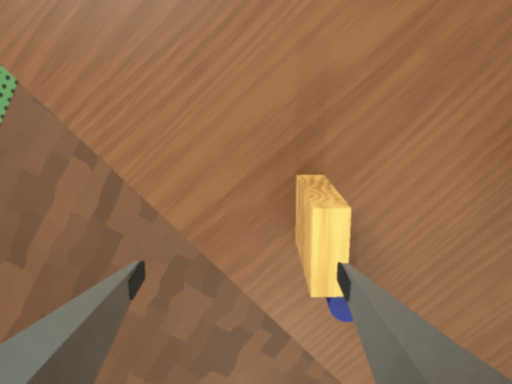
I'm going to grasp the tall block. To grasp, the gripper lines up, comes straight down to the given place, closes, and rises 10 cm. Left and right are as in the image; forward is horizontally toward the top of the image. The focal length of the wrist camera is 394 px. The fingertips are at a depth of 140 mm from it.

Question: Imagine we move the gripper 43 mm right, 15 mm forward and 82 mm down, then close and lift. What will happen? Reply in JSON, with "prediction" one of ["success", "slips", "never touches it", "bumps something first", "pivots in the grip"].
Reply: {"prediction": "success"}
